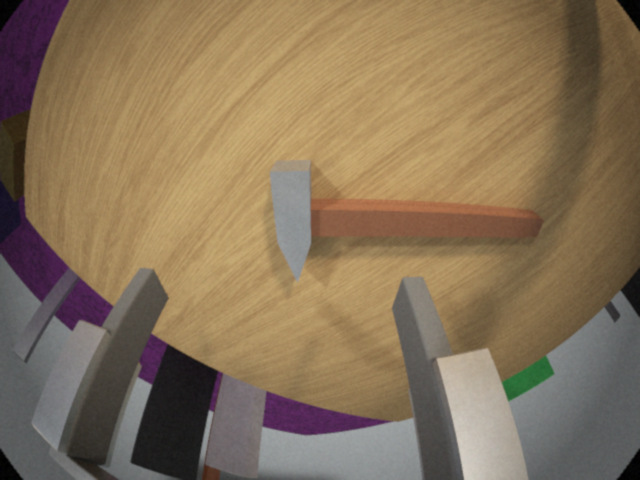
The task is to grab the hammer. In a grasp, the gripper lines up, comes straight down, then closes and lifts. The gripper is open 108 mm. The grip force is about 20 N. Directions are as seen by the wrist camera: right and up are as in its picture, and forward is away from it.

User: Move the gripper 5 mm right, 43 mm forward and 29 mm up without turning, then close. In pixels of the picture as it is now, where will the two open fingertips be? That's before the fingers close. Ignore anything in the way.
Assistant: (209, 225) and (382, 227)

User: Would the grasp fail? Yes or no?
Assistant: Yes
